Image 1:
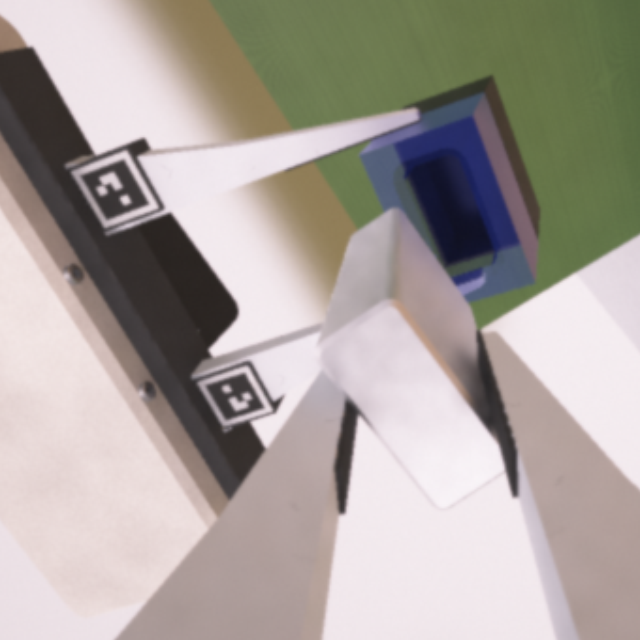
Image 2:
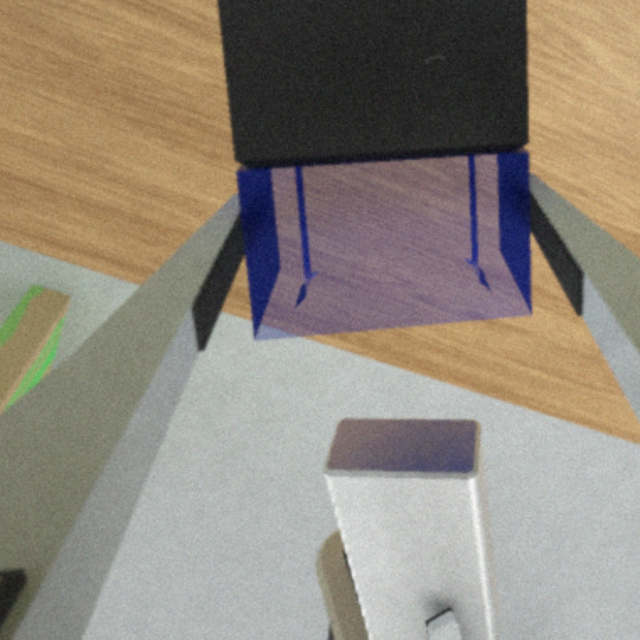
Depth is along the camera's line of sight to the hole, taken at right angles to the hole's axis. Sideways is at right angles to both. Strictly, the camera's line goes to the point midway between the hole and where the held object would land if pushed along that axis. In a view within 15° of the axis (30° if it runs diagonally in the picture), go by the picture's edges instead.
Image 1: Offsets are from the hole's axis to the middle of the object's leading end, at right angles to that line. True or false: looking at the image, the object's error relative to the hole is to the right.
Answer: False
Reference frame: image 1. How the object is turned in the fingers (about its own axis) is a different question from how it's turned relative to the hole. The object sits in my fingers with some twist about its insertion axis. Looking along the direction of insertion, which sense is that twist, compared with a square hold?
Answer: Counterclockwise
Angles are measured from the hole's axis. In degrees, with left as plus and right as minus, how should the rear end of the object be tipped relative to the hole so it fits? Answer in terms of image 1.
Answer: +7°
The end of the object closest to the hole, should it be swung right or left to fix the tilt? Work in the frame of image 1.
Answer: It should be swung right.
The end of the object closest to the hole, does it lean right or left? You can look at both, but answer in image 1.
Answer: It leans left.
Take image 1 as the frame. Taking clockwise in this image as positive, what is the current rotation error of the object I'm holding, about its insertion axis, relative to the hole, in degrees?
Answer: -13°
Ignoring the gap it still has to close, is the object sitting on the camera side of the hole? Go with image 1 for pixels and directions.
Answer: No
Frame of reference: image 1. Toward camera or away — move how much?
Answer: 3 mm toward the camera.
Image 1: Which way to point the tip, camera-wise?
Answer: Toward the camera.
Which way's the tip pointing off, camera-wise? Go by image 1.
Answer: Away from the camera.
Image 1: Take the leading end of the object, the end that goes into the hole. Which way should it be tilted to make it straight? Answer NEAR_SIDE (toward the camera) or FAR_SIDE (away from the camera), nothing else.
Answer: NEAR_SIDE
